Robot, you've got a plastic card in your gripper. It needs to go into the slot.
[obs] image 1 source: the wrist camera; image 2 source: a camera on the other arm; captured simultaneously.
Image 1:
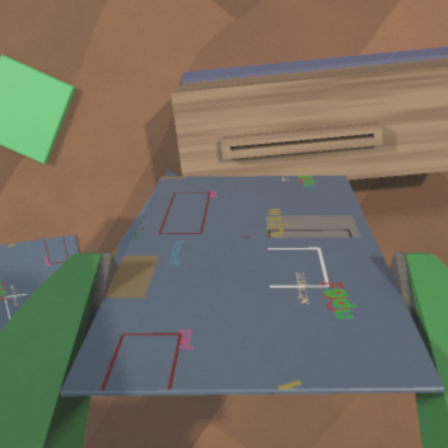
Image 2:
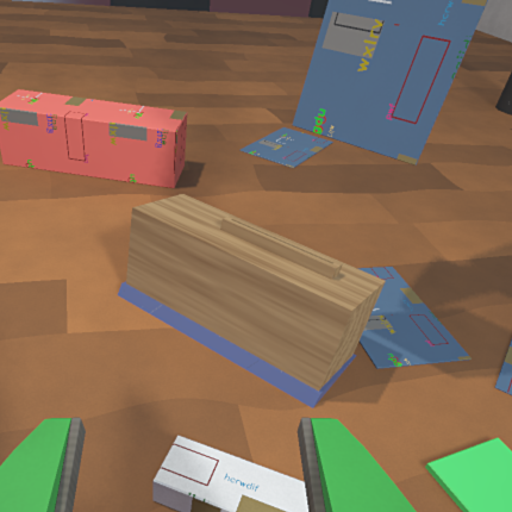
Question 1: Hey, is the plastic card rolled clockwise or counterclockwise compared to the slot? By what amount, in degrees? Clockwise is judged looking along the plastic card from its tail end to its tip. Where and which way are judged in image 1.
clockwise, 5°
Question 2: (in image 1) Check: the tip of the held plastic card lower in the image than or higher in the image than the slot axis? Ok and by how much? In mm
lower, 1 mm
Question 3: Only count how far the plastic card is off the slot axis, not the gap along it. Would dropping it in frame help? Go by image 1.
No
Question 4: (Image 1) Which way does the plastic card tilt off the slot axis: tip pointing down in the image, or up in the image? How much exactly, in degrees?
up, 5°
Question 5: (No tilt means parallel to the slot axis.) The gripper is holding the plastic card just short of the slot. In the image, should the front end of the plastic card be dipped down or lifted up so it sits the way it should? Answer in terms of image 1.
down
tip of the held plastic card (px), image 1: (253, 177)
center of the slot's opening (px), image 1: (301, 142)
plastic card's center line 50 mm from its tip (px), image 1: (253, 263)
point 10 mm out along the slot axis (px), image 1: (303, 147)
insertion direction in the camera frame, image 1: [0.00, -0.29, 0.96]
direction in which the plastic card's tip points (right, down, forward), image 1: [-0.01, -0.38, 0.92]
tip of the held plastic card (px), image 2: (349, 144)
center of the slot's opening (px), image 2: (280, 240)
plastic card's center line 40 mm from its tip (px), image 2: (394, 20)
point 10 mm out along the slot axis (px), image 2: (285, 219)
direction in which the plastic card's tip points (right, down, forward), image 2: [-0.21, 0.82, 0.53]
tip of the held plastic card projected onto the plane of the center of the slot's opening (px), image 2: (313, 255)
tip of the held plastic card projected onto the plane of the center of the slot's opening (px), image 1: (255, 144)
